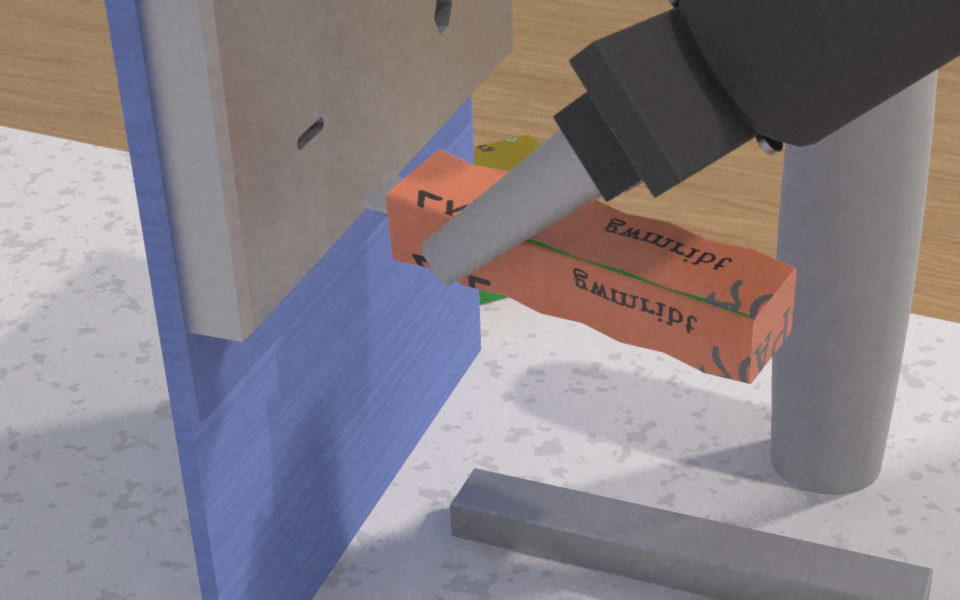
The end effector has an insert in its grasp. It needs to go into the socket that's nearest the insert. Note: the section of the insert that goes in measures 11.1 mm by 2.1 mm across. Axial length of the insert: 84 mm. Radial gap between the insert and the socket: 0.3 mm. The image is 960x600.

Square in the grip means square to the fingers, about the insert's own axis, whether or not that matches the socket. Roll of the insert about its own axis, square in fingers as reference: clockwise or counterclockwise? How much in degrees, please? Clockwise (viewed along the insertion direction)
Counterclockwise, 14 degrees
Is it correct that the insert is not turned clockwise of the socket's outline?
Yes
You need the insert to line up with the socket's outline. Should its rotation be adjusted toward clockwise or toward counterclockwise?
It should be adjusted toward clockwise.
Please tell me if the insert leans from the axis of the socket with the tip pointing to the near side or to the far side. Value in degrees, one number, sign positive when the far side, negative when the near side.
10
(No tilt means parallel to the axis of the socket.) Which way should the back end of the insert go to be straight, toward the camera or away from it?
Away from the camera, by 10°.
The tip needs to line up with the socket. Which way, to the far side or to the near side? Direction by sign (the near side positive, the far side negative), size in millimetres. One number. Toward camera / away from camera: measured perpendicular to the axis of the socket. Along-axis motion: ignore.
10.8
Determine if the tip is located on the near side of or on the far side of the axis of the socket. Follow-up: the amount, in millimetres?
Far side, 10.8 mm
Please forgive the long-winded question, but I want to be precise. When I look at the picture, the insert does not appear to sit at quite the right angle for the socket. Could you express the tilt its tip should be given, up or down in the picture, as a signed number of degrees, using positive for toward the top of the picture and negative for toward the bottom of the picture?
-9°
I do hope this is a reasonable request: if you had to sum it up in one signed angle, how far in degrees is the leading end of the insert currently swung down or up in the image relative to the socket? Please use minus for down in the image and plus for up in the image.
+9°
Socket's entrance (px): [310, 133]
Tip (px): [379, 191]
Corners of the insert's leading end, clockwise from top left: [363, 200], [394, 174], [395, 183], [364, 209]
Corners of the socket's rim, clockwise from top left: [296, 139], [322, 114], [324, 127], [298, 152]
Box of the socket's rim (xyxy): [296, 114, 324, 152]
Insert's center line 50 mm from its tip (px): [600, 267]
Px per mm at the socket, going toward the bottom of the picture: 5.2
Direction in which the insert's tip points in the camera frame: [-0.83, -0.31, 0.46]
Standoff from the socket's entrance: 11.2 mm
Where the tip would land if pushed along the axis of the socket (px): [327, 184]
